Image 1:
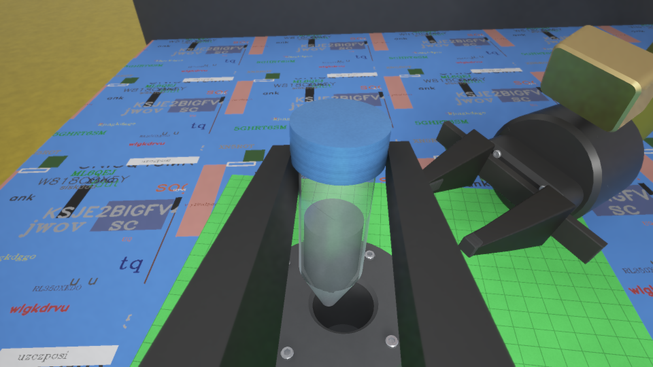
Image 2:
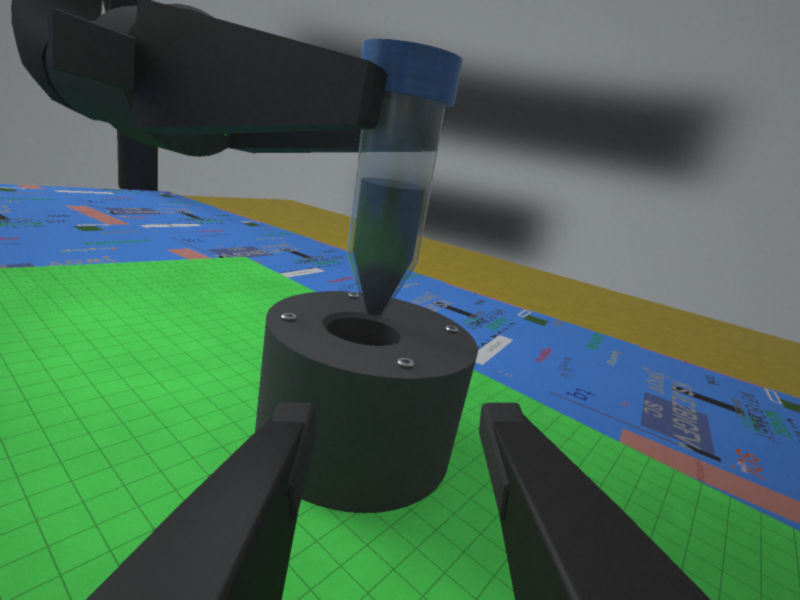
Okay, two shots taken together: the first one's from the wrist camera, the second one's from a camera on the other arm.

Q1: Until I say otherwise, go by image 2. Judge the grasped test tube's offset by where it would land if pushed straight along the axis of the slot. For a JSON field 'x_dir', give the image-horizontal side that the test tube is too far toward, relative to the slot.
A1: right

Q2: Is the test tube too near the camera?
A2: No

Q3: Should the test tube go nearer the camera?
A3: Yes

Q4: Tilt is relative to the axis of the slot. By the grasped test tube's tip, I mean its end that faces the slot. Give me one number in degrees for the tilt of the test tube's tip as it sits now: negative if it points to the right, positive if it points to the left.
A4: -2°

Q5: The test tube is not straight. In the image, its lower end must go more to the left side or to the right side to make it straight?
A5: left

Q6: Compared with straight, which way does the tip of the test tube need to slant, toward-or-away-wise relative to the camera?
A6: Toward the camera

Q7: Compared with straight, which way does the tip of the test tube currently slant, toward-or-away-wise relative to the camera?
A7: Away from the camera

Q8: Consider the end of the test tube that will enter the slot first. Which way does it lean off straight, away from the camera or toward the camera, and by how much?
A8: Away from the camera, 3°
